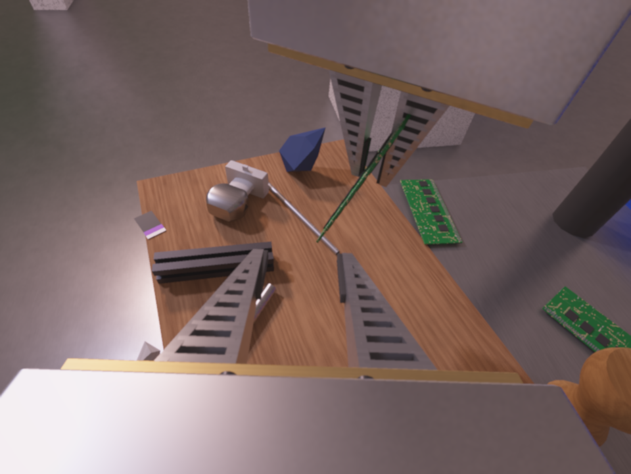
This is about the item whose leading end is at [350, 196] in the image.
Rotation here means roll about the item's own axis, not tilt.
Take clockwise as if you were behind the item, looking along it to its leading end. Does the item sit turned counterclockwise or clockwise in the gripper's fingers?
Counterclockwise
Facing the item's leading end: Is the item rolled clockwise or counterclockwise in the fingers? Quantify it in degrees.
Clockwise, 19°
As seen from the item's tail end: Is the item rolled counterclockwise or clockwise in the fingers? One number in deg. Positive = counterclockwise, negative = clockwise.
+19
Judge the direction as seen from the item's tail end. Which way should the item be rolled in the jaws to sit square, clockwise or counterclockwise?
Clockwise
